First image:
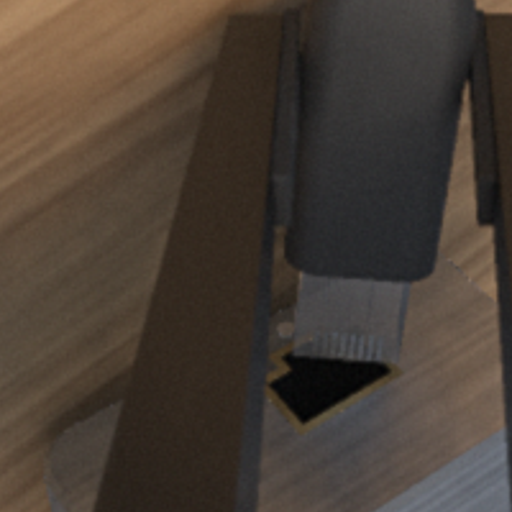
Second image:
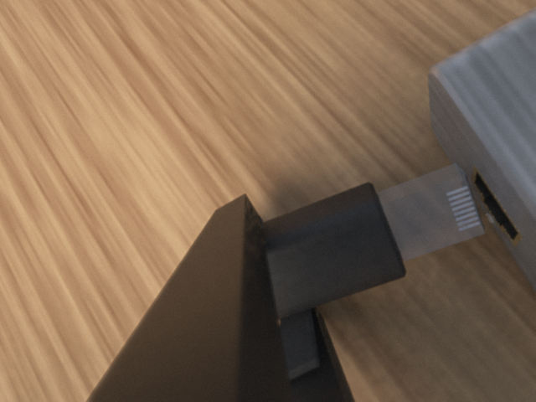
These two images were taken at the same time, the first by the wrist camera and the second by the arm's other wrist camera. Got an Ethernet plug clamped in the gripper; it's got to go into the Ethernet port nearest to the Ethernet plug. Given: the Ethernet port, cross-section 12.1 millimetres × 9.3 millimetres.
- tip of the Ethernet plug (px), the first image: [346, 339]
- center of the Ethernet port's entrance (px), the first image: [329, 378]
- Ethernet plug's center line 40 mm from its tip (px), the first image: [385, 41]
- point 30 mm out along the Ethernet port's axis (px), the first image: [323, 181]
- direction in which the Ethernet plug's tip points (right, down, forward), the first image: [-0.11, 0.83, 0.55]
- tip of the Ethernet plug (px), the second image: [471, 197]
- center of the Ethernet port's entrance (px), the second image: [495, 206]
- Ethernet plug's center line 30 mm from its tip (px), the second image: [312, 254]
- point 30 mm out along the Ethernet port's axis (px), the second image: [338, 286]
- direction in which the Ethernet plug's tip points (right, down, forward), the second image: [0.91, -0.36, -0.22]
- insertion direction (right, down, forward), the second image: [0.86, -0.48, -0.16]
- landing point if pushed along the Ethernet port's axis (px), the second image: [482, 191]
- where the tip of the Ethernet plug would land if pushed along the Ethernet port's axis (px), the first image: [346, 352]
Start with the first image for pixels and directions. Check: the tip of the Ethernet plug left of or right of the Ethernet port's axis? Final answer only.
right
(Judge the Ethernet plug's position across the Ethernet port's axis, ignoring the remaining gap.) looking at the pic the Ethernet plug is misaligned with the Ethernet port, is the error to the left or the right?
to the right
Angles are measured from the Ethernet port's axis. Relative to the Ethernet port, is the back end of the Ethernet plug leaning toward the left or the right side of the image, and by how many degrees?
Toward the right side, 6.5 degrees
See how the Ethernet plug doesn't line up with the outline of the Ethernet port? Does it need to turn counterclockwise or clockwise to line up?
counterclockwise
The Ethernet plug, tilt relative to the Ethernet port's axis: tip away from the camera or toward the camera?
toward
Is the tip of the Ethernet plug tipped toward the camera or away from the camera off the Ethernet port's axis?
toward
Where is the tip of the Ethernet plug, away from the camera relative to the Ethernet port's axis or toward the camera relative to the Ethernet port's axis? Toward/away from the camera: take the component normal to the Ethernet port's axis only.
away
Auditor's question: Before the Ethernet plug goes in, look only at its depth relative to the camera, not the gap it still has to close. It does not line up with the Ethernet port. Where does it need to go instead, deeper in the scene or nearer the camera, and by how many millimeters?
Nearer the camera, 3.5 mm
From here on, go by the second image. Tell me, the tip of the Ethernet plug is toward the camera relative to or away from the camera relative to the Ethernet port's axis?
away
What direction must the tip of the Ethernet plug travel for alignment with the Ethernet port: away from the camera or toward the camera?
toward
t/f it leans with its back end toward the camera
false
